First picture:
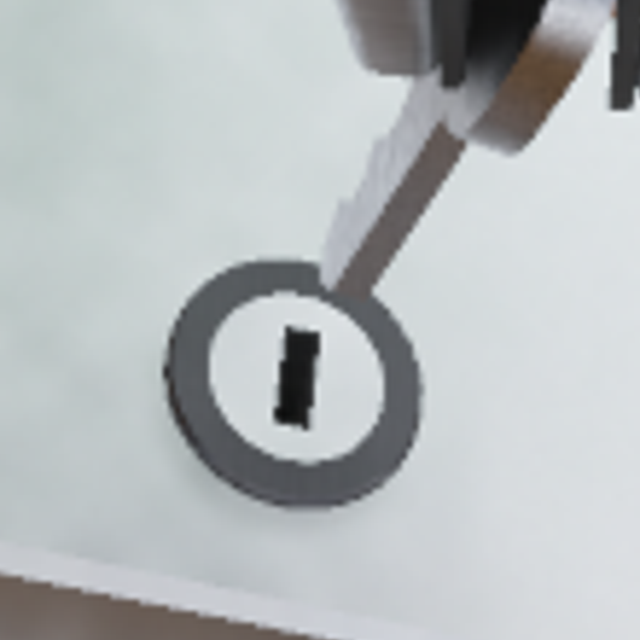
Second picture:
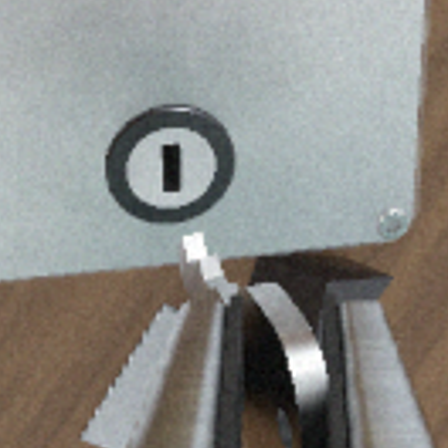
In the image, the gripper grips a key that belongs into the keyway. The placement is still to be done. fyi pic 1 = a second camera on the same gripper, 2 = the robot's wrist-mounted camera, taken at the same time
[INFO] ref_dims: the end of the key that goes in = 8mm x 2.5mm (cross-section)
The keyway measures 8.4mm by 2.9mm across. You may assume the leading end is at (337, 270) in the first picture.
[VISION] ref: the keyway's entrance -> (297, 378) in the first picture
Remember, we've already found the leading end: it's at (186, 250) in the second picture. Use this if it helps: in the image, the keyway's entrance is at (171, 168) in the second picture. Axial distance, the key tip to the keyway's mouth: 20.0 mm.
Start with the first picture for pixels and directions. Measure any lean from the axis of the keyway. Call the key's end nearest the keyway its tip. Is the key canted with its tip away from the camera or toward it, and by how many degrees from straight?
Tip toward the camera, 8°
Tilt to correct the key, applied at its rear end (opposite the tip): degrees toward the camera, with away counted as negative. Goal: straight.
8°
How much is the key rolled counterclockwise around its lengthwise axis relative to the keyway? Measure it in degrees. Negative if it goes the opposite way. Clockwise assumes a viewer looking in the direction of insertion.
0
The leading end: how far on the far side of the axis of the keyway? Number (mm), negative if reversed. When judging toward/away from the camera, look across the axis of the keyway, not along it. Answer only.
-1.9
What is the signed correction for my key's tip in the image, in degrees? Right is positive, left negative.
9°
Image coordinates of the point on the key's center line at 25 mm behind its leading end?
(476, 51)
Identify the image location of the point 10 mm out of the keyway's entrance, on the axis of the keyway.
(317, 315)
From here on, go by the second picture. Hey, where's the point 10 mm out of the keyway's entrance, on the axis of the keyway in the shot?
(178, 200)
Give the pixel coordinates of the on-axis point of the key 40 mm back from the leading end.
(297, 421)
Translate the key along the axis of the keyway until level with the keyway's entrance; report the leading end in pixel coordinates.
(172, 178)
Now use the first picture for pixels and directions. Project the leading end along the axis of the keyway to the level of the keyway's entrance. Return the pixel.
(295, 400)
